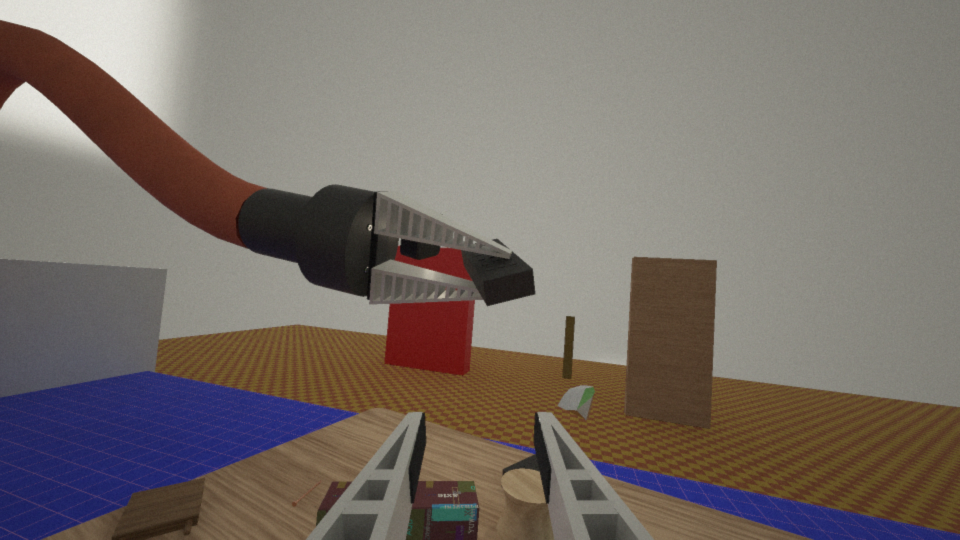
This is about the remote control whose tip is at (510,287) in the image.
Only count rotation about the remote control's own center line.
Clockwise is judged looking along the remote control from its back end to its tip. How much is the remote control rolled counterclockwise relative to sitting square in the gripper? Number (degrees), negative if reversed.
-19
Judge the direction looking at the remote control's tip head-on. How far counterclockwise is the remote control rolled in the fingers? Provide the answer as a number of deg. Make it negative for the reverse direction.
19
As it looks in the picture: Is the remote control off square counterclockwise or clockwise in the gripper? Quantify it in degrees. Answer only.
counterclockwise, 19°
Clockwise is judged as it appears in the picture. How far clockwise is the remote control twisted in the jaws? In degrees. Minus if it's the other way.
-19
